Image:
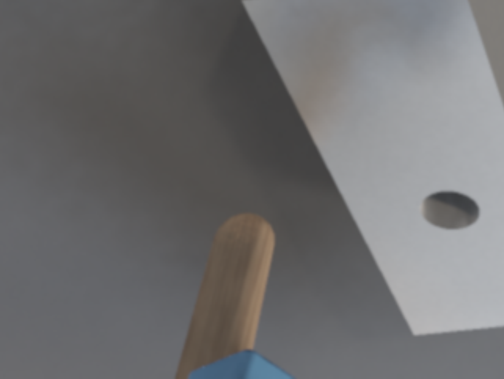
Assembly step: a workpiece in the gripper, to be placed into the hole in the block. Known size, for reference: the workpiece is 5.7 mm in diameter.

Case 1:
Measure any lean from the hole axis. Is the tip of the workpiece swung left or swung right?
It's swung left.
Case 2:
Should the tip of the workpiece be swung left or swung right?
It should be swung right.
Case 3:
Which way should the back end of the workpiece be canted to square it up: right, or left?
It should be canted left.
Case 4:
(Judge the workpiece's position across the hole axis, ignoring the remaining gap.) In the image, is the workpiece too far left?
Yes
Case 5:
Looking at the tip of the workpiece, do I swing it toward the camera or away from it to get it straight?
Toward
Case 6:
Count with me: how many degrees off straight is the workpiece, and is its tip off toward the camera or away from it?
7 degrees, away from the camera.
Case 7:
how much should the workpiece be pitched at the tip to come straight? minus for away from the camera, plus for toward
+7°
